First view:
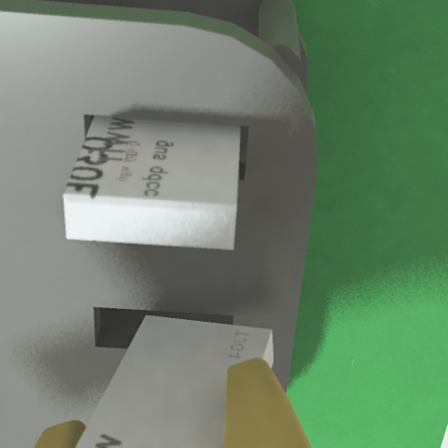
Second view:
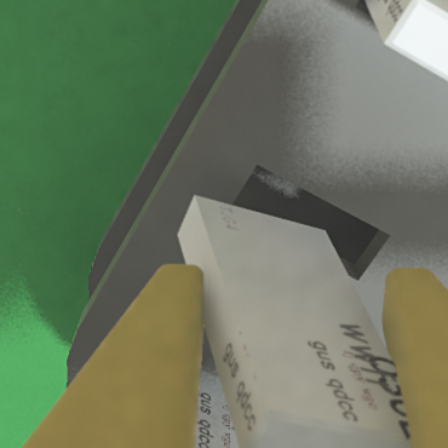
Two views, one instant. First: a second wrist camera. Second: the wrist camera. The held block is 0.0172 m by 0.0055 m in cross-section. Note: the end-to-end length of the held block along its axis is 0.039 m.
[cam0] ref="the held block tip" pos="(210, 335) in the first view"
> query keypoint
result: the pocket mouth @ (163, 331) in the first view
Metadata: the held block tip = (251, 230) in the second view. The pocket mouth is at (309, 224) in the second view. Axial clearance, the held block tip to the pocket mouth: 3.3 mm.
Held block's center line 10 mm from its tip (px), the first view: (188, 388)
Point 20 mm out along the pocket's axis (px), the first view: (145, 446)
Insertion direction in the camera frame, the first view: [0.00, -0.55, 0.83]
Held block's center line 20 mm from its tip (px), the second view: (291, 328)
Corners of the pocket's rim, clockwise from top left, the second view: (257, 164), (390, 235), (358, 280), (226, 213)
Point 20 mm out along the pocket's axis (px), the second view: (320, 306)
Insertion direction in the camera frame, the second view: [-0.01, -0.47, 0.88]
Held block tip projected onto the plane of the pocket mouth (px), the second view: (251, 218)
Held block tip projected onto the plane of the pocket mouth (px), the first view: (212, 319)
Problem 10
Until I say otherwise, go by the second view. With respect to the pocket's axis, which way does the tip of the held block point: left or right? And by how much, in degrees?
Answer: Left, 11°
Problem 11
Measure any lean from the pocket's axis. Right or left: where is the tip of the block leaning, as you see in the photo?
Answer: left
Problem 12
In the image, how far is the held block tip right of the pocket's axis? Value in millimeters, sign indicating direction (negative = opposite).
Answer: -7
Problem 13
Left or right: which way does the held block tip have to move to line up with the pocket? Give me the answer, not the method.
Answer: Right
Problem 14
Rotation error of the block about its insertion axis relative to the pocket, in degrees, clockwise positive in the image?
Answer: -7
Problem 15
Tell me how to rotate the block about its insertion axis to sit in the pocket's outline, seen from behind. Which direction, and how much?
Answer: Clockwise, 7 degrees
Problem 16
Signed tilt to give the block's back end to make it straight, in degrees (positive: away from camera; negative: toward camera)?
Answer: -7°
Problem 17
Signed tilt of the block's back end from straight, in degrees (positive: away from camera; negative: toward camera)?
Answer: +7°
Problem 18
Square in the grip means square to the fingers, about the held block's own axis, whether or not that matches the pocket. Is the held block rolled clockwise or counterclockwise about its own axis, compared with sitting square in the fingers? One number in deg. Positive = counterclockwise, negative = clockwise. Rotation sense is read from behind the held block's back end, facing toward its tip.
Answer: -22
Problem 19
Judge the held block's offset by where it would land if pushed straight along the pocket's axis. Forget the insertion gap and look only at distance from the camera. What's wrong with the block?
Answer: Too close to the camera.
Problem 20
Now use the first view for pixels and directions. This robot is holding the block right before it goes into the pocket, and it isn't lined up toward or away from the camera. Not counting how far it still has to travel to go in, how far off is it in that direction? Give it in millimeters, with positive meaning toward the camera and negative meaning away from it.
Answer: +3 mm
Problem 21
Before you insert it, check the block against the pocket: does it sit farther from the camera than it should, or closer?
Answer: Closer
